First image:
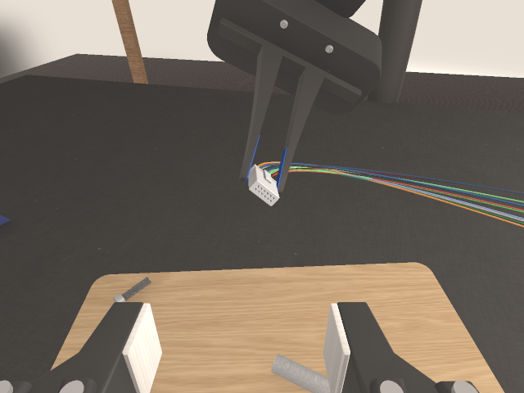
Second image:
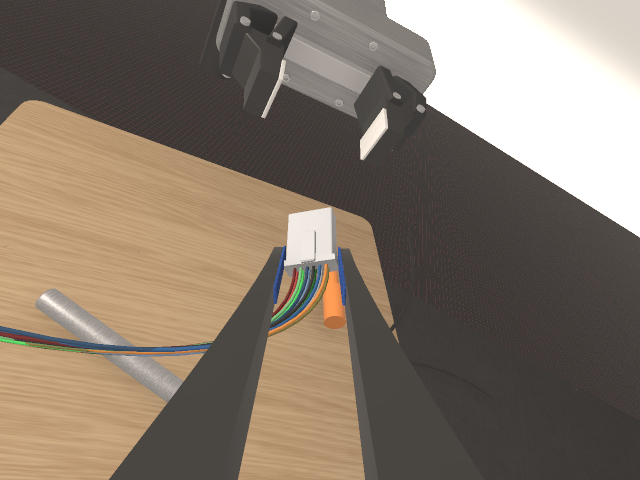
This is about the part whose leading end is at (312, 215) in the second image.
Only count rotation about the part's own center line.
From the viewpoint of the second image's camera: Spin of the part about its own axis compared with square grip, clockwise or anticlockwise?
anticlockwise
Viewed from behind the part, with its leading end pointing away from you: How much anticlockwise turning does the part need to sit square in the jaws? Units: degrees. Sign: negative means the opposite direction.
-17
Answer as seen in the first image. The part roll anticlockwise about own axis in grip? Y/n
no
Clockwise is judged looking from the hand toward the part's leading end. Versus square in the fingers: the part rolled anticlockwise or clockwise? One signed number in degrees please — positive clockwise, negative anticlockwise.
-17
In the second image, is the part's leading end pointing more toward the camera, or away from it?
away
